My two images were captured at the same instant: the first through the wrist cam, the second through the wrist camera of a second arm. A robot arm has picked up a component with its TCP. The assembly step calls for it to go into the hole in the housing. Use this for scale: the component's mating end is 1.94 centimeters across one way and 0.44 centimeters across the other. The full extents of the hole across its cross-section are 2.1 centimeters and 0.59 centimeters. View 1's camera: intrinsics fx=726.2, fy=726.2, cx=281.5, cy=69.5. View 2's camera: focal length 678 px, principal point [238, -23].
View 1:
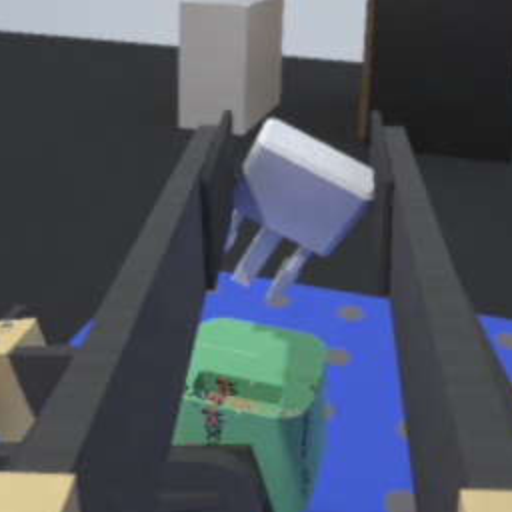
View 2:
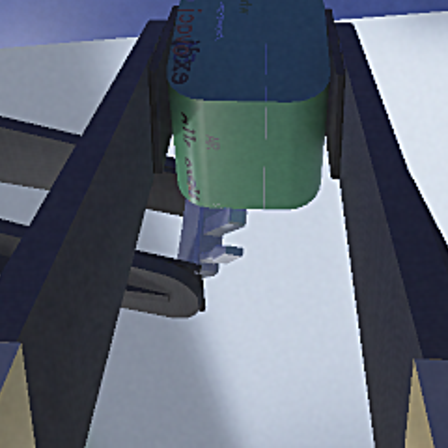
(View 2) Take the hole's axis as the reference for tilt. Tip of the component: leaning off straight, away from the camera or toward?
Toward

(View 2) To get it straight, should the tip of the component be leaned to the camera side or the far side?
Lean it 29.0° to the far side.

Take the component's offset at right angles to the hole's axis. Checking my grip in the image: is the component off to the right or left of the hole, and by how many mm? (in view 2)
Right, 5.0 mm

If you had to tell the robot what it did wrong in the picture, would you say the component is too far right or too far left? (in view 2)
I'd say it's too far right.

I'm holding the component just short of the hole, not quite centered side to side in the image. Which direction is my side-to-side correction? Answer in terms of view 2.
Leftward.

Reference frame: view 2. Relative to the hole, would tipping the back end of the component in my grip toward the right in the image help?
Yes
